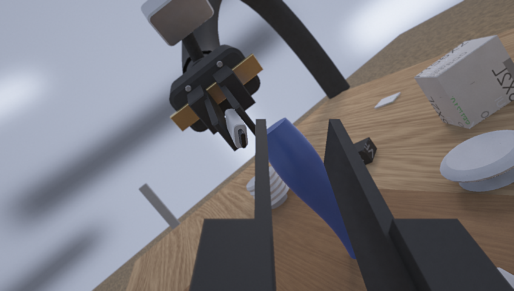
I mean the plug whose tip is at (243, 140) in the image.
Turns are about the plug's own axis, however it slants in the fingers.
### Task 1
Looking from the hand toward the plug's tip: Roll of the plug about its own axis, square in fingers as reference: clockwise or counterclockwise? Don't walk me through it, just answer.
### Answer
counterclockwise

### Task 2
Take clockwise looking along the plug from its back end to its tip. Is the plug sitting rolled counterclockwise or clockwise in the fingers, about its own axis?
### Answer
counterclockwise
